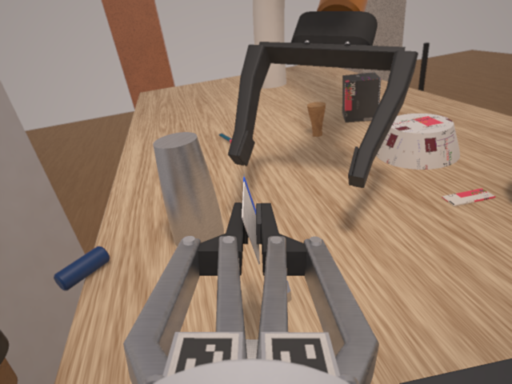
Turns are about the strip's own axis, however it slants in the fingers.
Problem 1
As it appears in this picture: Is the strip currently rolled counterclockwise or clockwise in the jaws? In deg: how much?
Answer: Counterclockwise, 17 degrees
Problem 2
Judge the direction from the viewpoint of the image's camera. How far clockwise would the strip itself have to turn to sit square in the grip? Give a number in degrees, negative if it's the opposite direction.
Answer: 17
